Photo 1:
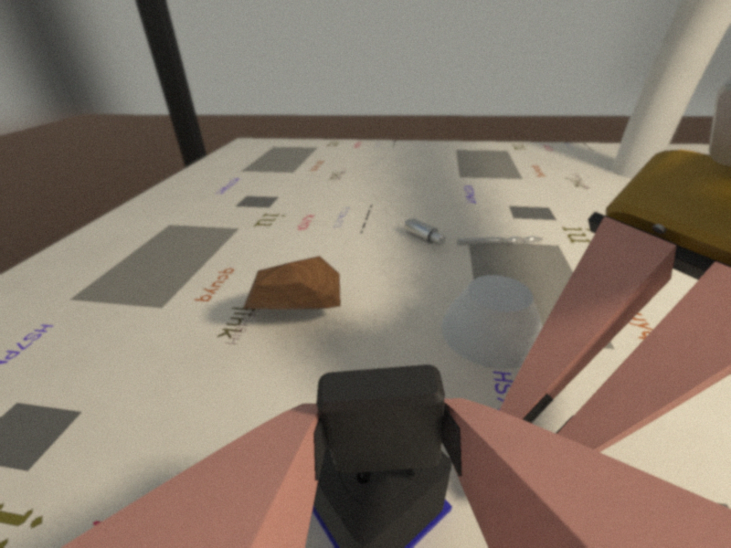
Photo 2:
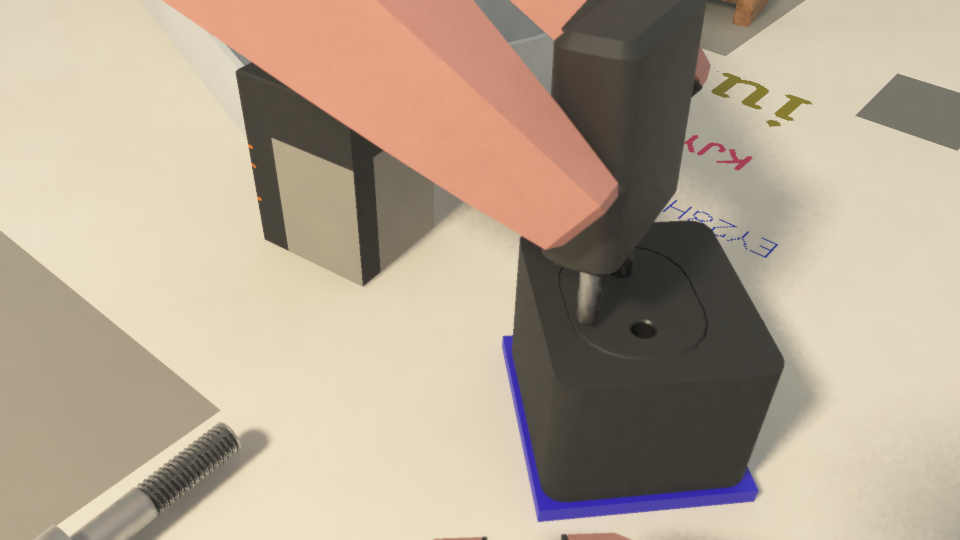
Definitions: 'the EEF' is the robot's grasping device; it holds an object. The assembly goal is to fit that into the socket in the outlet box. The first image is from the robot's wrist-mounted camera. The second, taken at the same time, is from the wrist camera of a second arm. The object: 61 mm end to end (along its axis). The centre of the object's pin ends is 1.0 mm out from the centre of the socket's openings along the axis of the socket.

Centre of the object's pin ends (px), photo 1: (389, 473)
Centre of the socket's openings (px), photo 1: (380, 463)
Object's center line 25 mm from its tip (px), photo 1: (385, 442)
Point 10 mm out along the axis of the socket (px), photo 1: (380, 449)
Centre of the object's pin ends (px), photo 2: (604, 294)
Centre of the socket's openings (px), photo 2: (631, 297)
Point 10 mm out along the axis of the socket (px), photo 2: (638, 261)
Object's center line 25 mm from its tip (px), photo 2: (616, 190)
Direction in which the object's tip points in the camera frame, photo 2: [-0.01, 0.82, 0.57]
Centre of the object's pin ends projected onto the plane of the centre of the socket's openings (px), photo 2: (603, 298)
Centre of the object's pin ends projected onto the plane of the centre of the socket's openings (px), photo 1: (388, 474)

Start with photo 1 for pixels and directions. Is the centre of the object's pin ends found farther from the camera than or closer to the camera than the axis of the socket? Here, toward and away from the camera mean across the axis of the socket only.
Closer

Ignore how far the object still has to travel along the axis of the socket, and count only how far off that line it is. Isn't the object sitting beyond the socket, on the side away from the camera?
No

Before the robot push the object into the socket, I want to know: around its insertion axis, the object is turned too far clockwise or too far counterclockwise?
Too far clockwise

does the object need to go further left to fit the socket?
yes

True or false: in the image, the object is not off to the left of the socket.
True

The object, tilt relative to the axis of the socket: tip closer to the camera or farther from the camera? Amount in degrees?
3.9° farther

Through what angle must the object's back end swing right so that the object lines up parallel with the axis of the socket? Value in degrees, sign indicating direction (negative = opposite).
3.7

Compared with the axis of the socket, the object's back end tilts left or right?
Left

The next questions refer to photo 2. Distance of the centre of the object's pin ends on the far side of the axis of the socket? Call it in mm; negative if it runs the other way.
-1.7

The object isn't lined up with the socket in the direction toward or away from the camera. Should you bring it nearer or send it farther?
Farther
